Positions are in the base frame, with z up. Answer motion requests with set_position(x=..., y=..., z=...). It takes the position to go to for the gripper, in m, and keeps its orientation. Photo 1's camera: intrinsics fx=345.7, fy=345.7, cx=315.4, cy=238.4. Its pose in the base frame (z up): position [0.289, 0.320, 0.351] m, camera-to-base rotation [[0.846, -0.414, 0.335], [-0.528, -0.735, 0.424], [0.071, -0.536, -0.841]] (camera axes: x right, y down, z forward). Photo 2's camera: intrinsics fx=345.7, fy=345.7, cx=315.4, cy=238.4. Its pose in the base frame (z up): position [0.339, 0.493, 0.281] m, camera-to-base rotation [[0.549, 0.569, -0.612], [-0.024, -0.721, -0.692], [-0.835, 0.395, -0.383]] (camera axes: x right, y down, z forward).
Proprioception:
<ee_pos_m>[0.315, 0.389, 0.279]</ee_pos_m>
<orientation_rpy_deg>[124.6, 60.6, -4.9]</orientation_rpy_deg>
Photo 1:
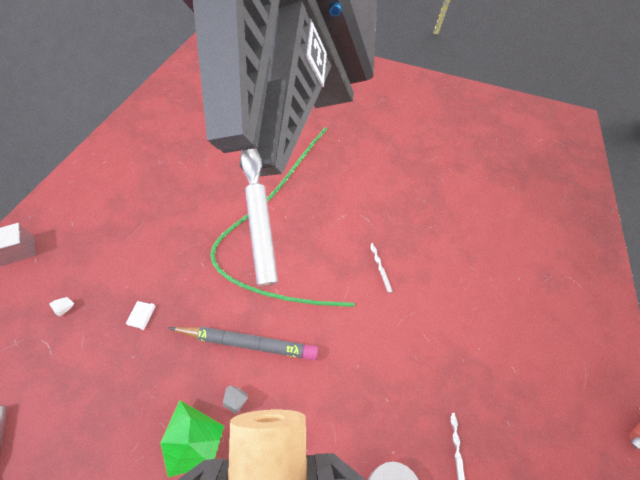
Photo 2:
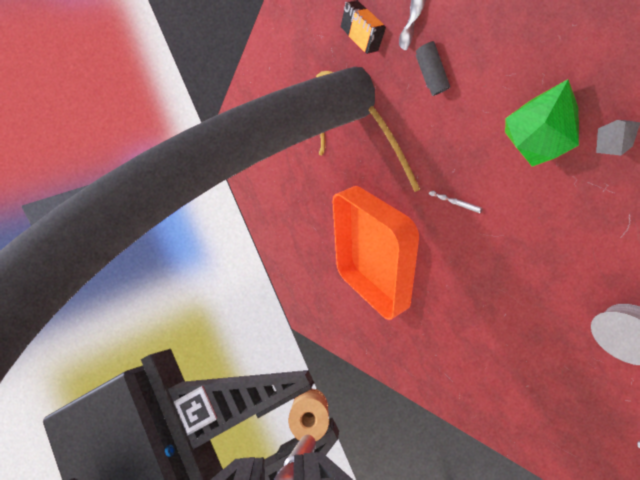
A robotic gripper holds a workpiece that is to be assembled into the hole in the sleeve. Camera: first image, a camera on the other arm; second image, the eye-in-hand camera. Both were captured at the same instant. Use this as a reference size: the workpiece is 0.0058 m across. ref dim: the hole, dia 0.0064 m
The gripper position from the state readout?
[0.315, 0.389, 0.279]
